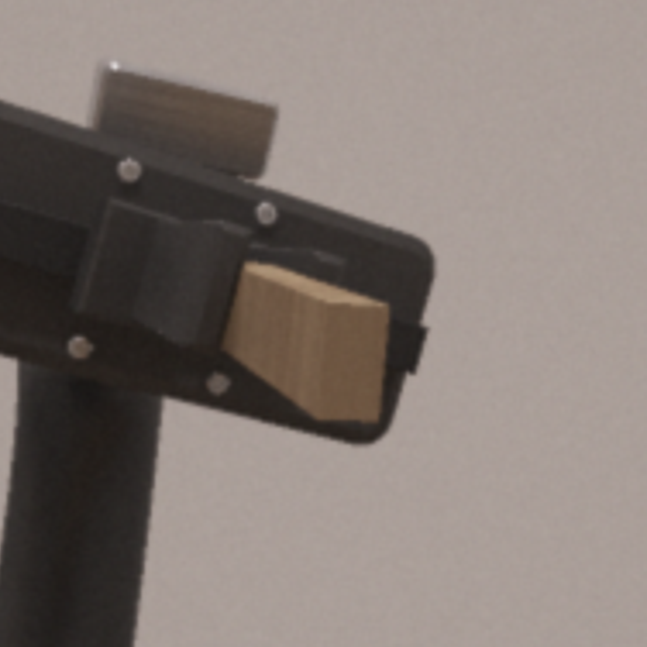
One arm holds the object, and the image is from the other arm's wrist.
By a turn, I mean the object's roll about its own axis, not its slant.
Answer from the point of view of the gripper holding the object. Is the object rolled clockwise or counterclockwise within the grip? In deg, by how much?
clockwise, 12.3°
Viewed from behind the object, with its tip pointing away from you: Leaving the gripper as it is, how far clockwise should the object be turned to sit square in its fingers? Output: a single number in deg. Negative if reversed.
-12.3
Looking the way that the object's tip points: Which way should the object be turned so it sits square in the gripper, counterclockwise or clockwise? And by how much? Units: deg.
counterclockwise, 12.3°
